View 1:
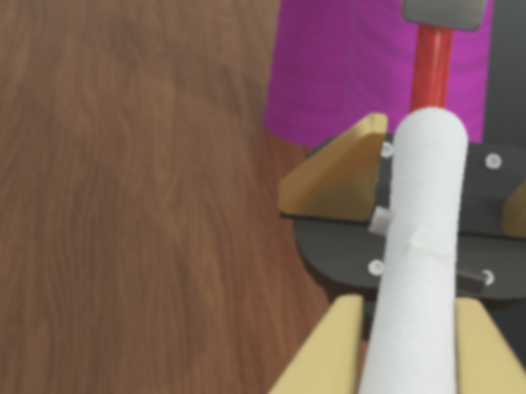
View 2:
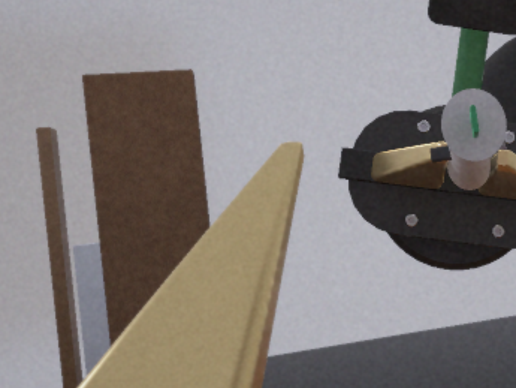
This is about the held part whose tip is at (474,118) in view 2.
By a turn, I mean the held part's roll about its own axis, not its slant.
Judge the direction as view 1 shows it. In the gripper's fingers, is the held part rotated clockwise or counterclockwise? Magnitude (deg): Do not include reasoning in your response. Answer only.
15° clockwise

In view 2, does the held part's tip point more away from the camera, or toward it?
toward
